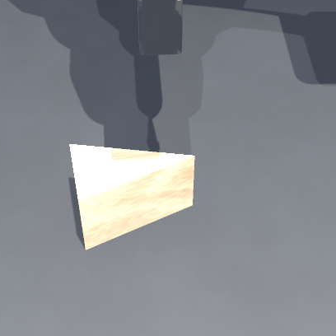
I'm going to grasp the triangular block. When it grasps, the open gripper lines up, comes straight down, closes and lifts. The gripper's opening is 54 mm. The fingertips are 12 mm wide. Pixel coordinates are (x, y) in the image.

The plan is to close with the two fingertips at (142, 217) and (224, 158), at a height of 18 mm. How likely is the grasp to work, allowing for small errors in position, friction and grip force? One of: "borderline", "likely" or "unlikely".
unlikely
